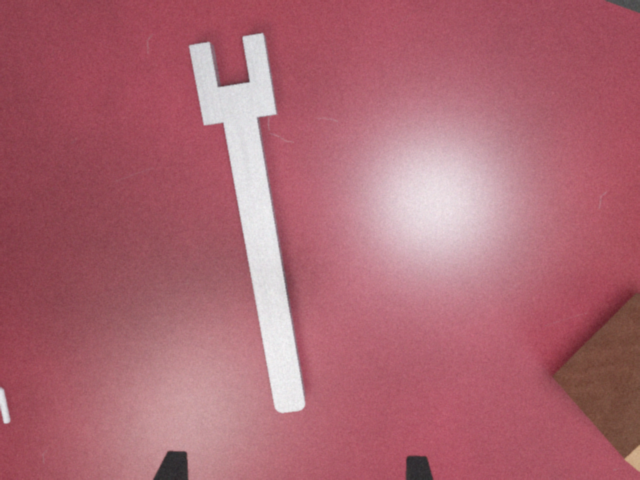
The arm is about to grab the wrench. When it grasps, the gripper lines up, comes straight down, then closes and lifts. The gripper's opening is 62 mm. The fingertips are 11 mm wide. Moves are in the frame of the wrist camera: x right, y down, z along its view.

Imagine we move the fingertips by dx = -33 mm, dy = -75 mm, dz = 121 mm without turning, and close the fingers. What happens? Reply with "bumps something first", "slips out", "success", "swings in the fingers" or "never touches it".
success

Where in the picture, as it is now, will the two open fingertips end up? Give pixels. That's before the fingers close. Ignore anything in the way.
(182, 220) and (302, 221)

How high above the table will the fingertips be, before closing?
5 mm

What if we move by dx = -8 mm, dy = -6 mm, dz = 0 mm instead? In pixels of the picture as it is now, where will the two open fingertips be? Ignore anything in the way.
(162, 445) and (378, 449)

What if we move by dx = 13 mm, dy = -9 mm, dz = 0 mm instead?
(234, 434) and (450, 439)

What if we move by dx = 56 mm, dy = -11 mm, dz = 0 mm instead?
(384, 426) and (601, 430)

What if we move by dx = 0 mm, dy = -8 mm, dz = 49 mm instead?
(221, 389) and (384, 392)

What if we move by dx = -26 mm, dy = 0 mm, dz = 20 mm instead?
(126, 438) and (316, 442)

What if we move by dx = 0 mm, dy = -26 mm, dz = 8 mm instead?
(196, 366) and (400, 369)
